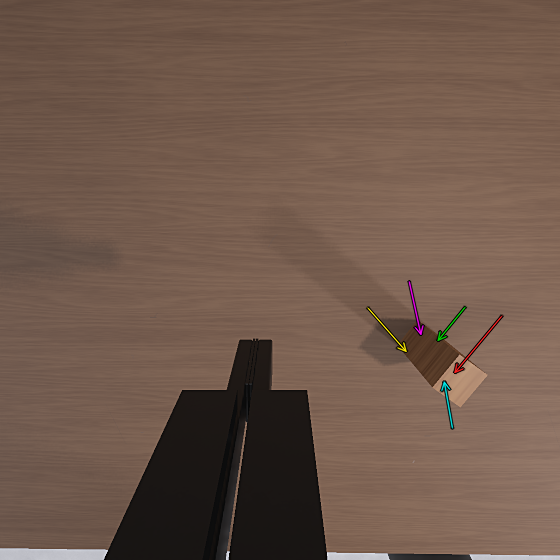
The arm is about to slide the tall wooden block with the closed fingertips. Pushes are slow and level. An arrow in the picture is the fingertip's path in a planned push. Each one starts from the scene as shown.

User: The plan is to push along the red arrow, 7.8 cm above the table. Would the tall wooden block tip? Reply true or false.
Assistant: true

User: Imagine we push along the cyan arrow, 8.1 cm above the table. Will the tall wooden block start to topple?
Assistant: Yes
